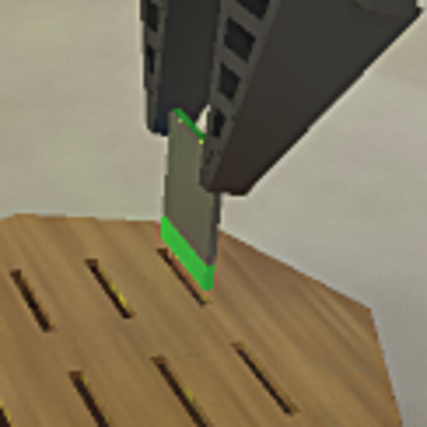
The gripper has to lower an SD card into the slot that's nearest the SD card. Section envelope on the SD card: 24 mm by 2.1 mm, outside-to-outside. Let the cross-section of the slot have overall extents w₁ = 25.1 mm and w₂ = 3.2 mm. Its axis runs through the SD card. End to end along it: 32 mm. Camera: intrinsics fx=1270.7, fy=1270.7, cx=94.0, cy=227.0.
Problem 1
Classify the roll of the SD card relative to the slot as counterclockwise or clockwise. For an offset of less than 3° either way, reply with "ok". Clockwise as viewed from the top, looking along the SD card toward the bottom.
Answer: ok
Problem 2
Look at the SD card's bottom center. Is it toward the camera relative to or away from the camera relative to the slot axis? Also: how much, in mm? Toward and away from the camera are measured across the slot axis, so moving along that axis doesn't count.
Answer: 0.4 mm toward
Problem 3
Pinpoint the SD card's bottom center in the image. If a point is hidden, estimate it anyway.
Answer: (185, 262)
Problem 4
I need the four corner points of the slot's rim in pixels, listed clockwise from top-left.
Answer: (155, 249), (168, 247), (213, 303), (200, 306)
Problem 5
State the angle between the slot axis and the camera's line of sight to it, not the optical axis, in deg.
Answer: 58.8
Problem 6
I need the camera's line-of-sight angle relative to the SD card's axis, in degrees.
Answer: 59.3
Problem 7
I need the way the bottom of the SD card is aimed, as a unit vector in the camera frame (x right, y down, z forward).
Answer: [-0.05, 0.87, 0.49]
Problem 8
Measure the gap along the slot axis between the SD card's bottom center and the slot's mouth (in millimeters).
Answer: 3.7
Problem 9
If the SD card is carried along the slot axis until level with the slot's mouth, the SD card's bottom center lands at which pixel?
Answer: (184, 276)
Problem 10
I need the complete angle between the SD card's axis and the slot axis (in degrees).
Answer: 0.1
